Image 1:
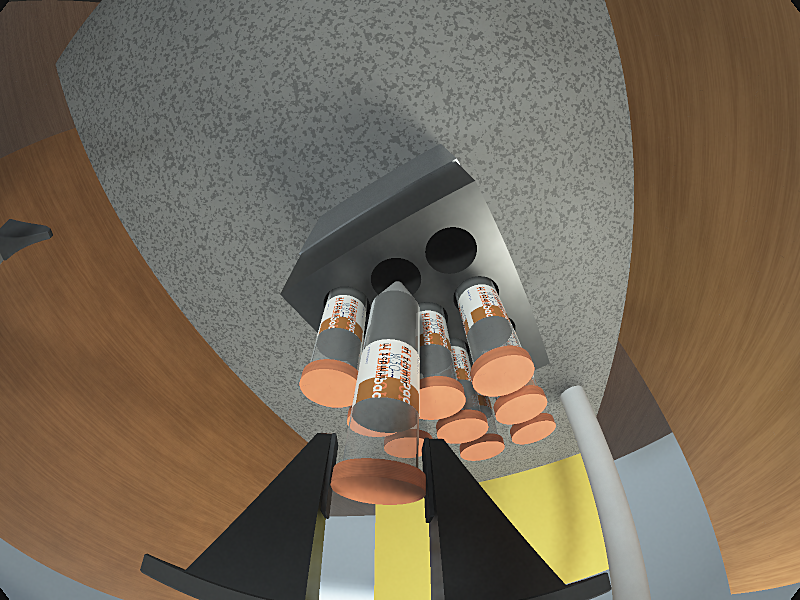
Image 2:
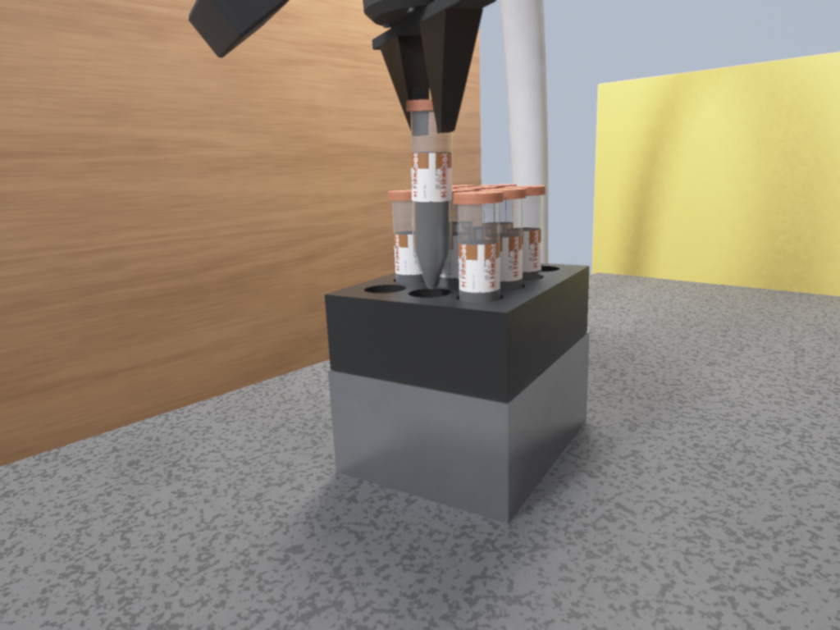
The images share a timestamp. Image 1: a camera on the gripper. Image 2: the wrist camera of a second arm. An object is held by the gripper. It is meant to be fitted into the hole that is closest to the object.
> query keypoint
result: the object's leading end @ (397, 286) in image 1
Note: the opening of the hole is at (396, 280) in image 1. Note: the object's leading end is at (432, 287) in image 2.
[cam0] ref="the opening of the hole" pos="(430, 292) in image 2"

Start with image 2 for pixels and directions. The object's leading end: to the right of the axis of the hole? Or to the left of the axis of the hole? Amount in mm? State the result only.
Right, 1 mm
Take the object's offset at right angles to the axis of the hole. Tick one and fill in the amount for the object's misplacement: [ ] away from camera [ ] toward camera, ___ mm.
Away from camera, 2 mm
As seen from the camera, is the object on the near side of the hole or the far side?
far
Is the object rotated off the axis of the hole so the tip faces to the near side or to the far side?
Far side
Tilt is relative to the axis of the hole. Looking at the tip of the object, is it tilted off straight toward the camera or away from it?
Away
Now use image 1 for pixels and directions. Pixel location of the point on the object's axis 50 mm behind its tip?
(390, 357)
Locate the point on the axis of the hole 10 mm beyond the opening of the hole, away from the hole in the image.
(396, 291)
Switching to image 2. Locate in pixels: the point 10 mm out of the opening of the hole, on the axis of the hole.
(429, 276)
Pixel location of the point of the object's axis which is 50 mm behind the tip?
(431, 202)
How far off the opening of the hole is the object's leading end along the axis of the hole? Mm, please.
3 mm
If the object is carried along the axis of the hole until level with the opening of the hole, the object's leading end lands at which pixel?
(432, 292)
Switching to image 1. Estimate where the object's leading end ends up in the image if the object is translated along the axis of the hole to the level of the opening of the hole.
(397, 283)
